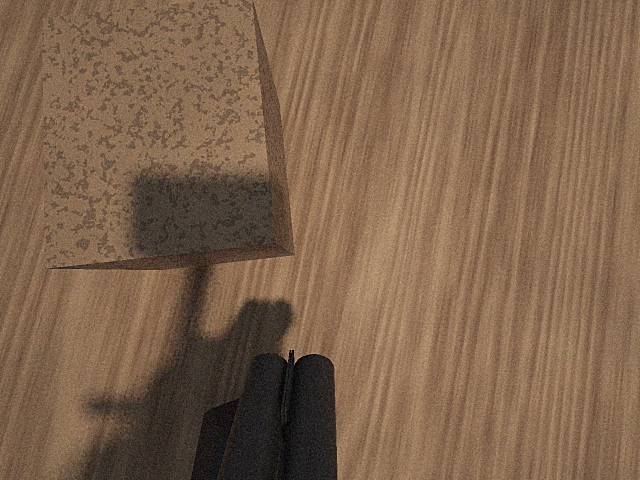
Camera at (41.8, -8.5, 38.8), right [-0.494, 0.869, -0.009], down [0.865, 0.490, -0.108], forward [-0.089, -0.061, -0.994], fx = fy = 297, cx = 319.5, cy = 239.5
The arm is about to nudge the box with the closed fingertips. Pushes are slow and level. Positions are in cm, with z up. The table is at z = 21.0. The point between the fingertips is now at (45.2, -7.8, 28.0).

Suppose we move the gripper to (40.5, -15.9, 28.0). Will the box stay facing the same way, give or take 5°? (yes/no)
yes

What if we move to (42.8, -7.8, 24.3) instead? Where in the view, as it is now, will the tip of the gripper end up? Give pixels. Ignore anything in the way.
(325, 299)

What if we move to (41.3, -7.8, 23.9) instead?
(340, 271)

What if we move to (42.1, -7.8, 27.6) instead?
(335, 289)

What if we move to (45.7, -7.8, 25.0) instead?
(293, 357)
